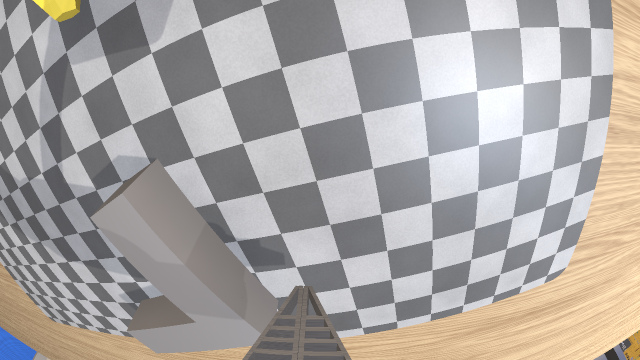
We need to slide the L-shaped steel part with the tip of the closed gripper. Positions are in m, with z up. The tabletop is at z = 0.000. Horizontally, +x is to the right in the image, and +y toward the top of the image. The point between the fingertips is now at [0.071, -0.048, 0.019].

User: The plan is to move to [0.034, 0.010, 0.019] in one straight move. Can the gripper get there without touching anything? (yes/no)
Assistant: yes

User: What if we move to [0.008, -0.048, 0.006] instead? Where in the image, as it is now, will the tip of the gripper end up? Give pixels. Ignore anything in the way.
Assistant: [183, 262]

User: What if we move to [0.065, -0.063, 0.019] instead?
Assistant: [293, 310]

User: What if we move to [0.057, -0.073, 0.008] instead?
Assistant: [281, 304]
